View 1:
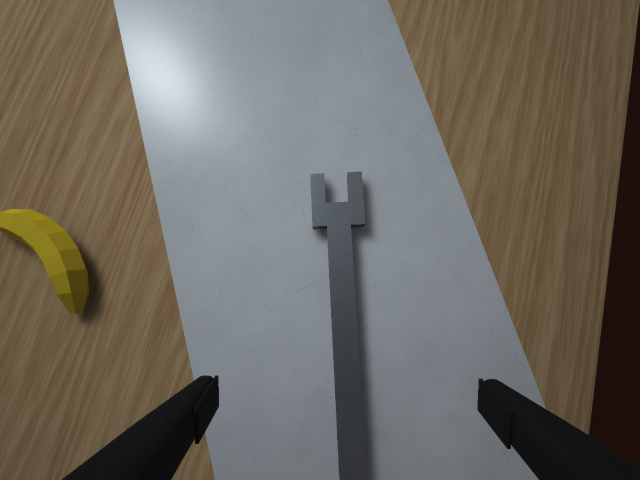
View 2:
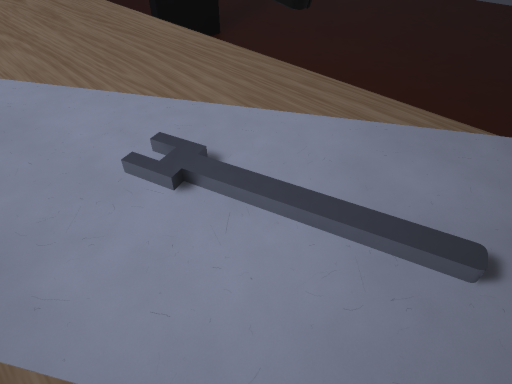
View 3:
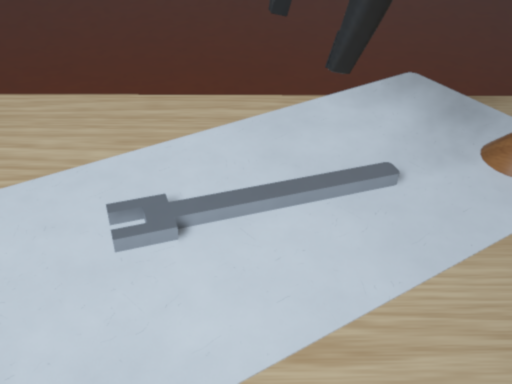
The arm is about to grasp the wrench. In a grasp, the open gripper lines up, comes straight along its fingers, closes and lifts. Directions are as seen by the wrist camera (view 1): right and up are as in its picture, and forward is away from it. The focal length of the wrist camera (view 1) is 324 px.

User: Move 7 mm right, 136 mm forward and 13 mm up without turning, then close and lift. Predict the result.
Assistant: It's held firmly, and lifts cleanly.

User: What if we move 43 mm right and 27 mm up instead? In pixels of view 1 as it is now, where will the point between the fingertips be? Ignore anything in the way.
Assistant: (451, 326)

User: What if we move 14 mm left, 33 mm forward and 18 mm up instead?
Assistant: (315, 326)
